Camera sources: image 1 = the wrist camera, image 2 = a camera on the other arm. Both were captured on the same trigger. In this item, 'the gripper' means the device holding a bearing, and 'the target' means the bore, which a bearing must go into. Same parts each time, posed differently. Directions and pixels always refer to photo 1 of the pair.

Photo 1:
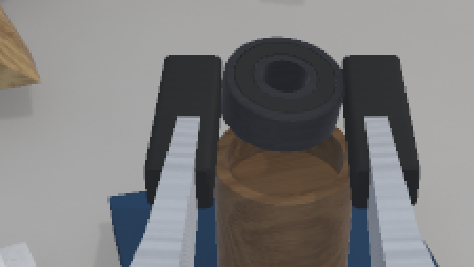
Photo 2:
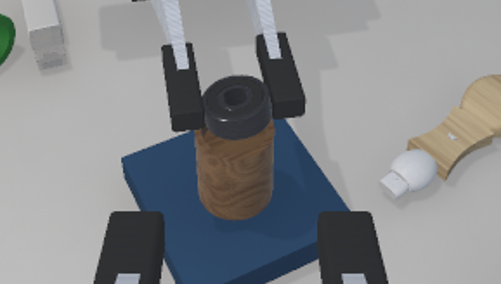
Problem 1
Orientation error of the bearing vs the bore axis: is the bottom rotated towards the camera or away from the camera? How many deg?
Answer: Away, 7°

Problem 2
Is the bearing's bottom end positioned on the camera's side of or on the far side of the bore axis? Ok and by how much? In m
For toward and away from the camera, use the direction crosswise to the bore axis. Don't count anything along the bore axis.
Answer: Far side, 0.0027 m

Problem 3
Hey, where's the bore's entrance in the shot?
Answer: (284, 155)

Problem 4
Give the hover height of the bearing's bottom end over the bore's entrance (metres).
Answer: 0.0088 m

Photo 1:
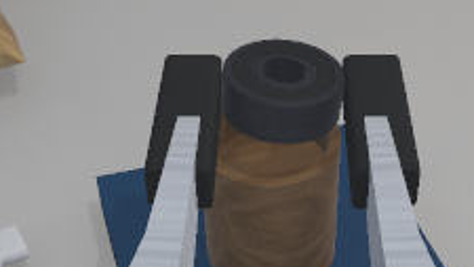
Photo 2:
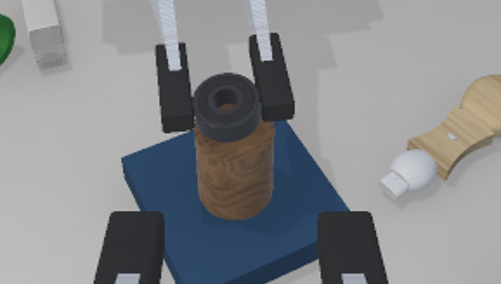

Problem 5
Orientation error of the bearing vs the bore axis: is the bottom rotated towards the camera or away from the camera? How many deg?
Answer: Towards, 6°

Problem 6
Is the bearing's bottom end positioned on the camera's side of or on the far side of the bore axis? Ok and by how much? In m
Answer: Camera's side, 0.0001 m

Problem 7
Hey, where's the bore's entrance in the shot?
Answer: (269, 135)

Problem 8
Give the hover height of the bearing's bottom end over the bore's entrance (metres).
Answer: 0.0069 m

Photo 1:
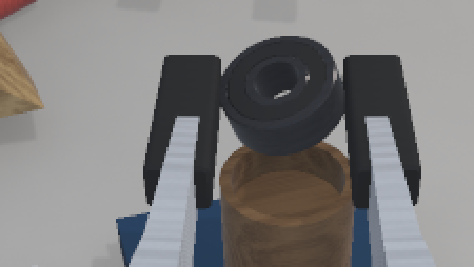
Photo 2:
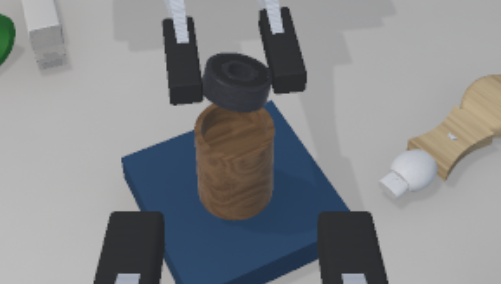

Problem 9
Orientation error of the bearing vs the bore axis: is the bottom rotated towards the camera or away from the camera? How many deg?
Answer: Away, 13°

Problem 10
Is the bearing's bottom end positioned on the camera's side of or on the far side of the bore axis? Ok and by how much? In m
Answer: Far side, 0.0001 m

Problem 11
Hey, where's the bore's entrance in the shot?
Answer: (287, 178)

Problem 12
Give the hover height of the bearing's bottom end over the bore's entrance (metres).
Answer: 0.0167 m

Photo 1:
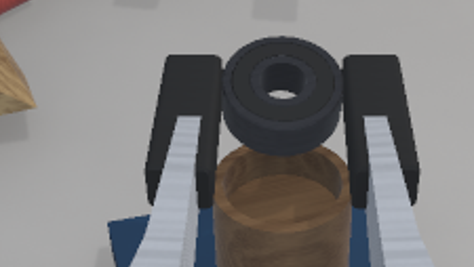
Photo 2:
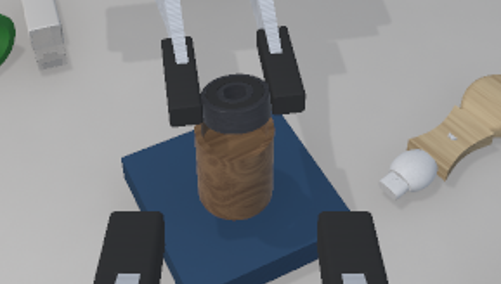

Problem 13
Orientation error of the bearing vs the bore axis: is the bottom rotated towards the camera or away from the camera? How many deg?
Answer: Away, 14°

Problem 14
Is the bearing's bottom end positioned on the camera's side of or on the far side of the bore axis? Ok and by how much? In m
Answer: Far side, 0.0054 m

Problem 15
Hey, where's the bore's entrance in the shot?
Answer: (282, 182)

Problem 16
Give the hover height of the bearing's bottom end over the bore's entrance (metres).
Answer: 0.0128 m

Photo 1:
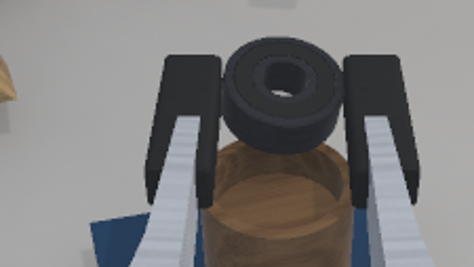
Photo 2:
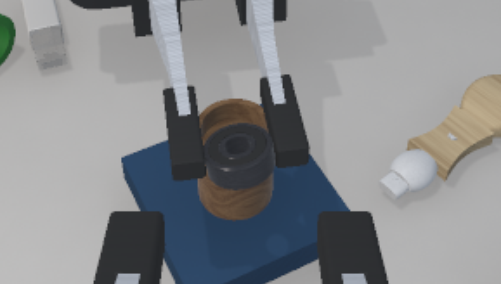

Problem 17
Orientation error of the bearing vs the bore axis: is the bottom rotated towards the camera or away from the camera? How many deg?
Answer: Away, 11°

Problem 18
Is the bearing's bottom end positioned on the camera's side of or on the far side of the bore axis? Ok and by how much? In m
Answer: Far side, 0.0164 m

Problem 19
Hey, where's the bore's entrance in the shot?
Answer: (277, 182)

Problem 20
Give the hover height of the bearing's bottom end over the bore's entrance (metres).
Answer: 0.0024 m

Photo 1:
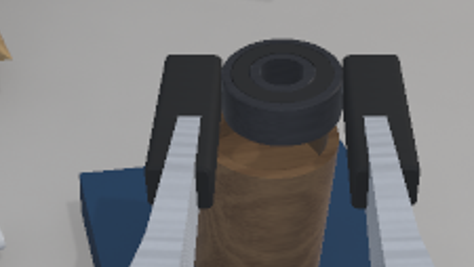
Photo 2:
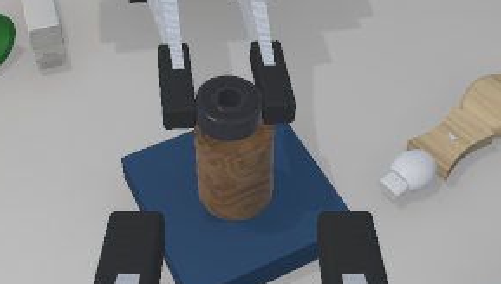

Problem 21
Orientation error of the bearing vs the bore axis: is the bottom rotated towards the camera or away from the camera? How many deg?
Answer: Away, 2°

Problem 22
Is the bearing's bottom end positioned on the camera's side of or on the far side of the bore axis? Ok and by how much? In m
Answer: Camera's side, 0.0002 m

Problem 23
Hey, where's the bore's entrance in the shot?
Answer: (268, 131)

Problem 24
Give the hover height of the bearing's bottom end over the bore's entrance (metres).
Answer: 0.0057 m
